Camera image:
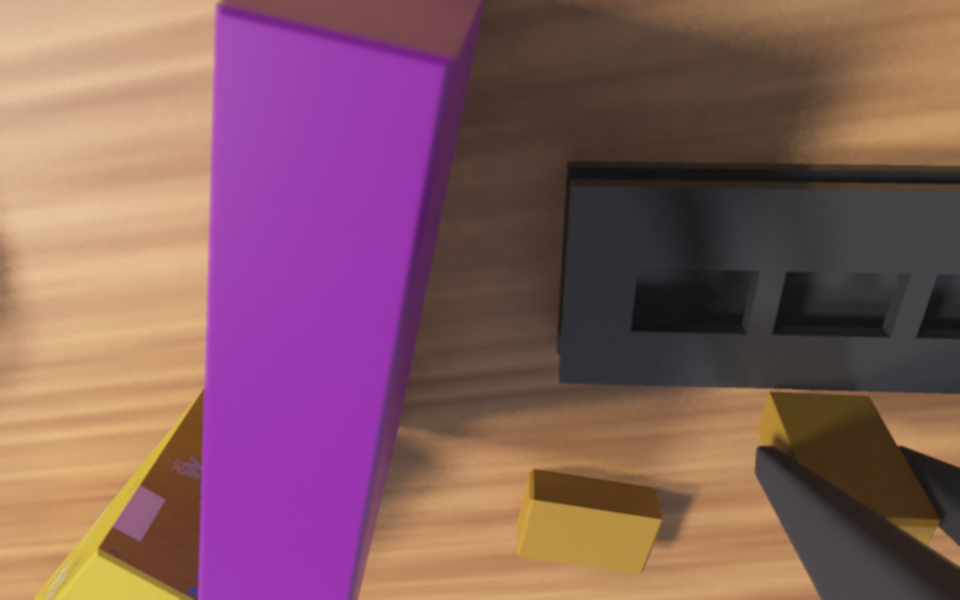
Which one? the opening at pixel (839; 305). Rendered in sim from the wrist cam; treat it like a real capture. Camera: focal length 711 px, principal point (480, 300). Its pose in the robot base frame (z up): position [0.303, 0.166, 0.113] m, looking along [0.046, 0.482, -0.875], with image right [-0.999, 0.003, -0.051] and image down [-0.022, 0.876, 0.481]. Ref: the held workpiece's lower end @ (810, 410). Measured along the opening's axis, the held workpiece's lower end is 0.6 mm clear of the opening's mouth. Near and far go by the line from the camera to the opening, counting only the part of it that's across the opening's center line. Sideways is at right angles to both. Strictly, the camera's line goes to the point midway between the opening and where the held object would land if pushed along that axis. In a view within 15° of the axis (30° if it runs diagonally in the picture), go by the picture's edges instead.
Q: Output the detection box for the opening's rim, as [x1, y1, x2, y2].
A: [771, 271, 911, 337]
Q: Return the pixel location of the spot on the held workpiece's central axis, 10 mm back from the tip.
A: (830, 453)
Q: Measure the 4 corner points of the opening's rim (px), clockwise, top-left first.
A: (786, 271), (911, 273), (890, 337), (771, 335)
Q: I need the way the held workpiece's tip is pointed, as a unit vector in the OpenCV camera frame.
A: [0.08, -0.55, 0.83]
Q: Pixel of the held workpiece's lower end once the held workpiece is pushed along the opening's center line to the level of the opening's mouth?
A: (809, 408)
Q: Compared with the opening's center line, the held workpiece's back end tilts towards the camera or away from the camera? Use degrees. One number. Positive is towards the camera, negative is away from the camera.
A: -2.6
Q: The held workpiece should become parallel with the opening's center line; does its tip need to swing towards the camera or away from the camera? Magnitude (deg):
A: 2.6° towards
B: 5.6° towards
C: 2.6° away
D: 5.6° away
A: C
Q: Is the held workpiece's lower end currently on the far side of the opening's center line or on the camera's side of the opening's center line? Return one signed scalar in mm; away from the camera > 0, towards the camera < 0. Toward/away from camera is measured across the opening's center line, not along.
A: 15.8
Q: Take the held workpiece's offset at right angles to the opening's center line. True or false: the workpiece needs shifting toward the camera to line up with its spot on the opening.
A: True
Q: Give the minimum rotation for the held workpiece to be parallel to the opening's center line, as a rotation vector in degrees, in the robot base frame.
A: [5, -2, 0]
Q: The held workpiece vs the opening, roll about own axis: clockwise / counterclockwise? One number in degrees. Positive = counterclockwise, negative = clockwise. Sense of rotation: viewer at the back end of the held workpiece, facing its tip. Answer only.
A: -0.4
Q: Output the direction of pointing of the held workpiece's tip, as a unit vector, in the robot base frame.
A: [-0.03, -0.08, -1.00]
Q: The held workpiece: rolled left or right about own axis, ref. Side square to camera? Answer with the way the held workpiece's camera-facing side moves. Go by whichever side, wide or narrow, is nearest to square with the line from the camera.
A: right
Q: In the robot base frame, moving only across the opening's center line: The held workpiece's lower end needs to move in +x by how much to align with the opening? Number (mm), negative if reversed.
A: -0.3
